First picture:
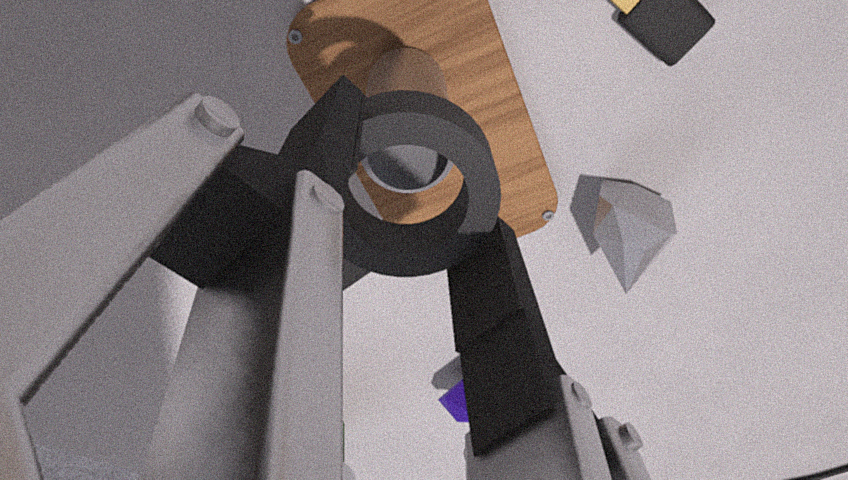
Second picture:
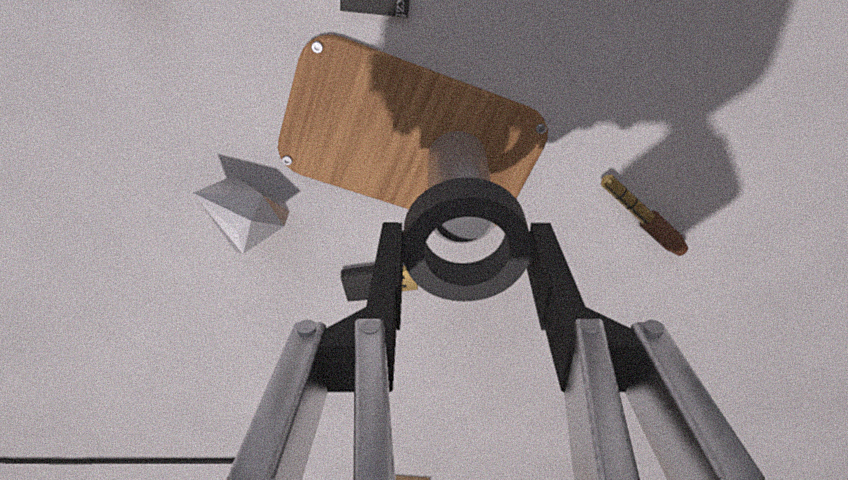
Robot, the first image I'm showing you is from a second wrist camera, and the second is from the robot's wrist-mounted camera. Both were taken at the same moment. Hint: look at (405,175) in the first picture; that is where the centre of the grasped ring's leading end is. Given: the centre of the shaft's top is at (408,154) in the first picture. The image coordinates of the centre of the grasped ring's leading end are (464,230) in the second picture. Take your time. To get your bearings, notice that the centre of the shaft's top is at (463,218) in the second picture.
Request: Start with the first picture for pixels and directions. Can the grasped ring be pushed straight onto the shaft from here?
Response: Yes. It's lined up and straight, so push it straight on.

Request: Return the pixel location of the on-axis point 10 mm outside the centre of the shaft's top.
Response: (408,174)

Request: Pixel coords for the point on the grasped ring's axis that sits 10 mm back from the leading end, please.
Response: (405,197)

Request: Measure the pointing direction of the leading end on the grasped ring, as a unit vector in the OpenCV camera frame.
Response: [-0.03, -0.57, 0.82]

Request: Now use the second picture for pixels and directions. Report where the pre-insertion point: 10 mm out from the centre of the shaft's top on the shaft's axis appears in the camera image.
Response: (464,235)

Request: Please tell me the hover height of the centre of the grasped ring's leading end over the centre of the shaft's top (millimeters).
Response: 8.7

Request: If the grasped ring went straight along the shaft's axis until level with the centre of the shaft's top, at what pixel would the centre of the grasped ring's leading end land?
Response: (463,216)

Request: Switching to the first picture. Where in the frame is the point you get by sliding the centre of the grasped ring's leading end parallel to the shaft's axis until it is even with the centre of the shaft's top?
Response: (405,157)

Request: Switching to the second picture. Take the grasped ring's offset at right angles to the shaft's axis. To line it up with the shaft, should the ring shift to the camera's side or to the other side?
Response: the other side

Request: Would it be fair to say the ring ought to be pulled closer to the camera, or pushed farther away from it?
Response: pushed
